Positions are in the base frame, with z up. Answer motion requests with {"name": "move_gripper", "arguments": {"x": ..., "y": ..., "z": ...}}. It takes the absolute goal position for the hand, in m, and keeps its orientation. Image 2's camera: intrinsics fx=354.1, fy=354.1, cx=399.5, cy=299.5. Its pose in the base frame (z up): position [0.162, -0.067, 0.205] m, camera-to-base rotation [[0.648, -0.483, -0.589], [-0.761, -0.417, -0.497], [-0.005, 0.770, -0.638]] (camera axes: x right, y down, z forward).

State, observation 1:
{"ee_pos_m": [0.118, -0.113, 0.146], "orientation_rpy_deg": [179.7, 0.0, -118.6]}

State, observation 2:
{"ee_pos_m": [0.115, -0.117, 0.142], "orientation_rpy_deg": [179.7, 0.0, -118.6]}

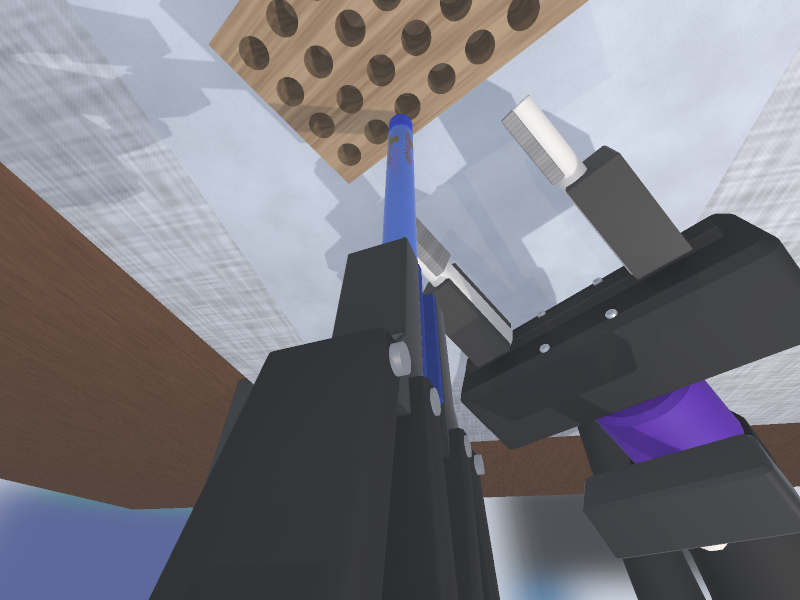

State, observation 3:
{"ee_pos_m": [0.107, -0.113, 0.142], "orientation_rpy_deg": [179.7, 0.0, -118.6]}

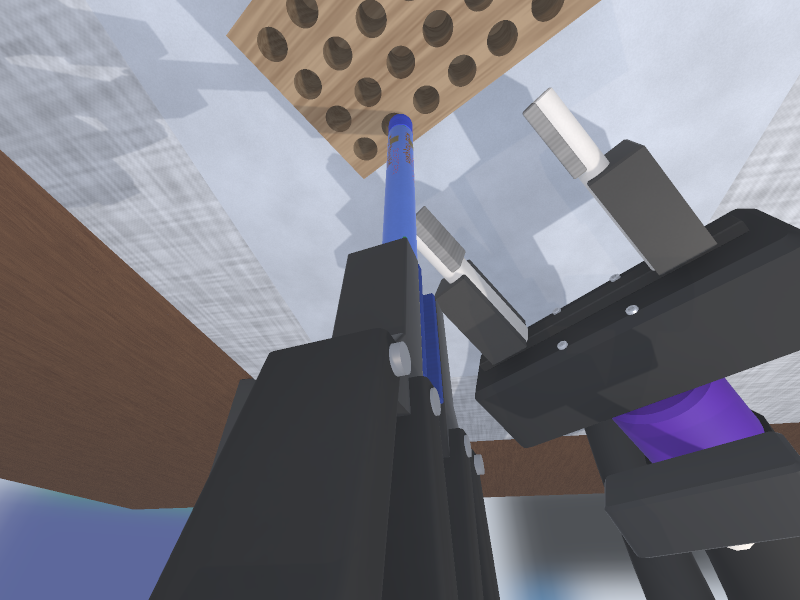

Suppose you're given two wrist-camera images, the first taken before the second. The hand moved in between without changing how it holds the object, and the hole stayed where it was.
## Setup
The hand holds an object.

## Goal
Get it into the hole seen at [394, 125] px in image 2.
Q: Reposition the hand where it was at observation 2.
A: {"name": "move_gripper", "arguments": {"x": 0.115, "y": -0.117, "z": 0.142}}
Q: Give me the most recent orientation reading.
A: [179.7, 0.0, -118.6]
